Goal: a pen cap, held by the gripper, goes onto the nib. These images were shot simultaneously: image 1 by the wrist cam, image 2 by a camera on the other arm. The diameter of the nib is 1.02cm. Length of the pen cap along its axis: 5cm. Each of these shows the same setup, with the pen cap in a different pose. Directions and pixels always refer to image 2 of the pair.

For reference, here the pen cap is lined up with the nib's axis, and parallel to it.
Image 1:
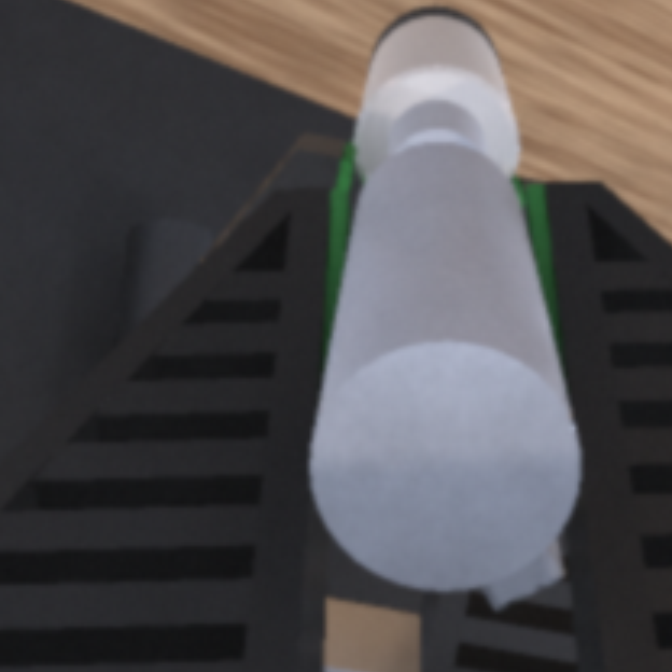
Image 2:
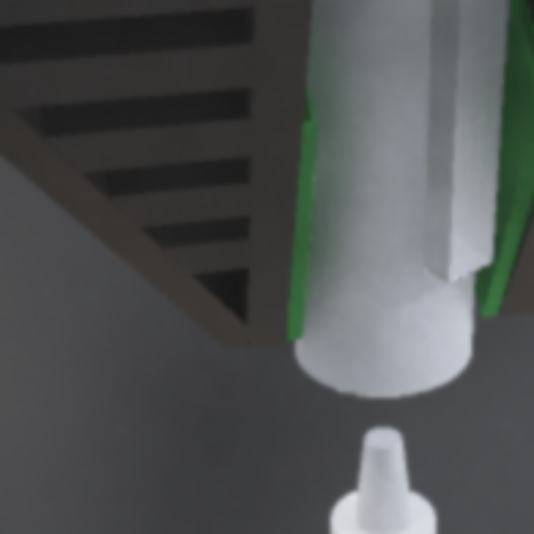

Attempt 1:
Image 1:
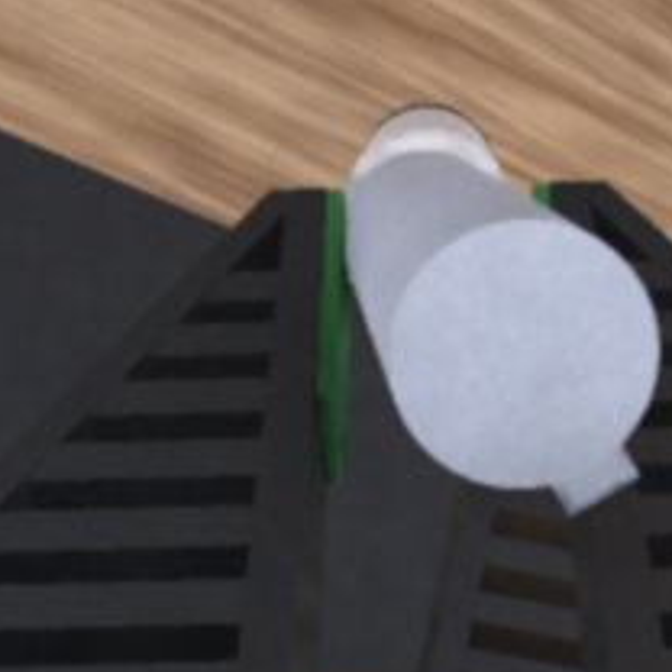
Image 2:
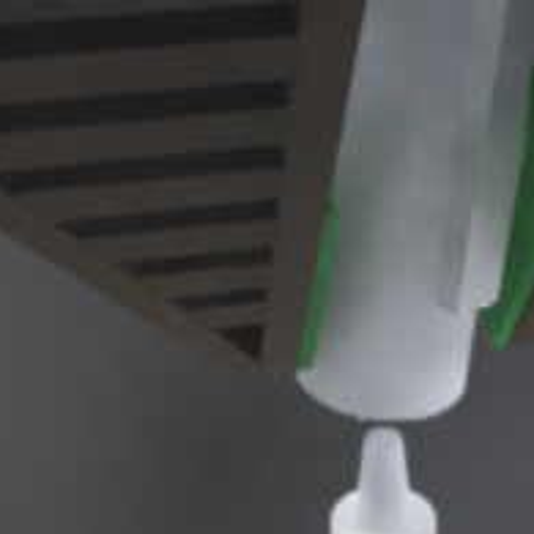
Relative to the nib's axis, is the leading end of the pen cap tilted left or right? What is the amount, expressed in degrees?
left, 6 degrees
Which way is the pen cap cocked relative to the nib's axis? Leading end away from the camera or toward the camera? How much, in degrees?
toward, 2 degrees
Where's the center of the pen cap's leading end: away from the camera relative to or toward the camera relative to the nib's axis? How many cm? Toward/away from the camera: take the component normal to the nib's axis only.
away, 0.2 cm
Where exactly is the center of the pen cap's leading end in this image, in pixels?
(379, 376)
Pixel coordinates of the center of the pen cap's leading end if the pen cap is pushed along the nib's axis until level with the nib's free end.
(379, 427)

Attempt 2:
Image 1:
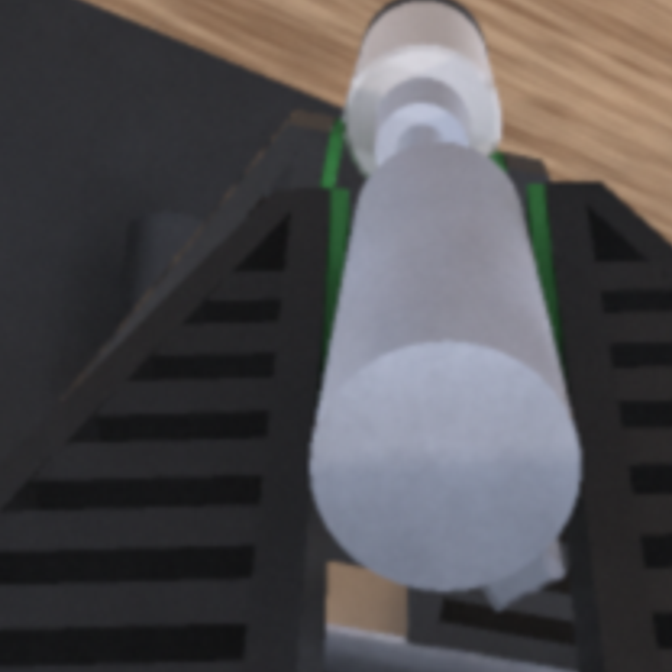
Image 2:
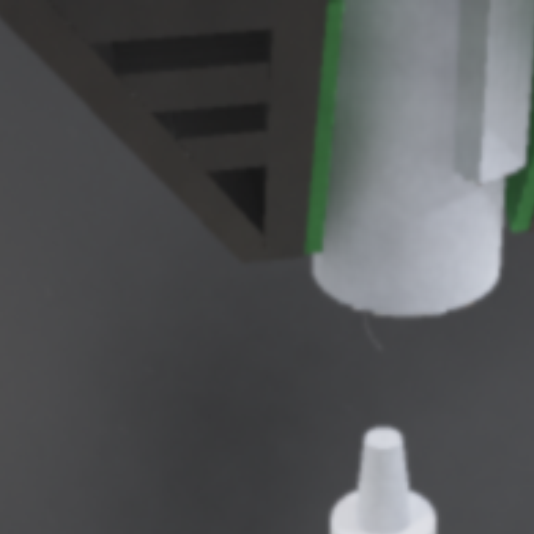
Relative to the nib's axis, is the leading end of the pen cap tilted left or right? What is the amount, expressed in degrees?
0 degrees
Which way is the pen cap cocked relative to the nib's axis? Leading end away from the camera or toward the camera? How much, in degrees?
0 degrees
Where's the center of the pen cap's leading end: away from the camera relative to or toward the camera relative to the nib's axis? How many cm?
toward, 0.1 cm
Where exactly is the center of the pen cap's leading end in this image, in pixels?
(406, 271)
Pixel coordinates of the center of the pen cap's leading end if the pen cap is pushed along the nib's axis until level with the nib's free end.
(403, 443)
